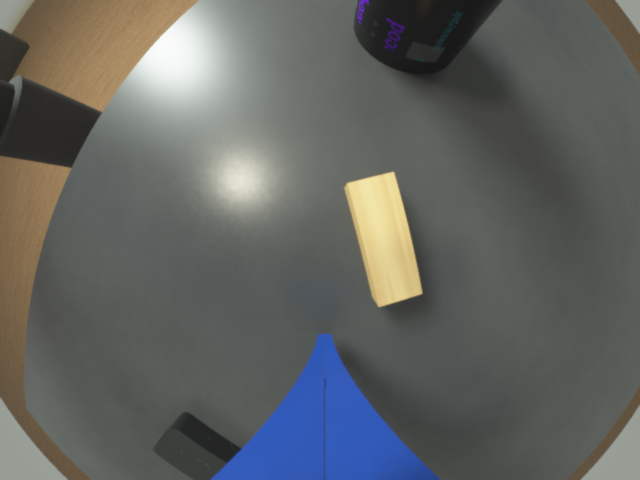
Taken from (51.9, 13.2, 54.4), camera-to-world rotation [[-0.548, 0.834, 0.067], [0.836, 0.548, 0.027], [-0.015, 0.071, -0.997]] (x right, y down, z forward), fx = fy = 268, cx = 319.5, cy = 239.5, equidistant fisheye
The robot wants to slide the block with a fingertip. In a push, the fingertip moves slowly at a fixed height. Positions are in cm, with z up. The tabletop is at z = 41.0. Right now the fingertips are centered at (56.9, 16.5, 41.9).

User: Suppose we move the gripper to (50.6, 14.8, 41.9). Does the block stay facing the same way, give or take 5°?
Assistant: No.
